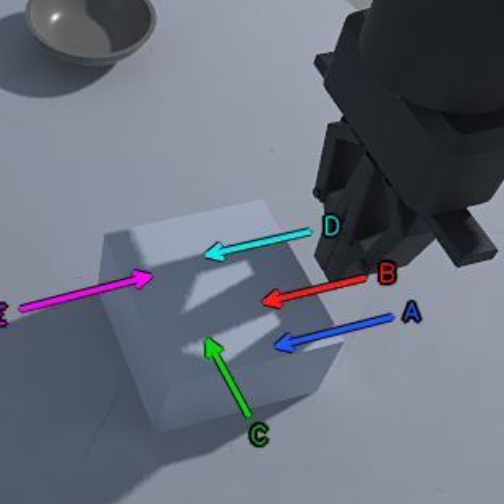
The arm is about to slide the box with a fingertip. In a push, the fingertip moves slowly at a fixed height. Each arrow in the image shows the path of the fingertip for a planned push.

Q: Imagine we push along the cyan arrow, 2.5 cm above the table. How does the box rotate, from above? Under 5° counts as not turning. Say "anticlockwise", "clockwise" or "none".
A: anticlockwise
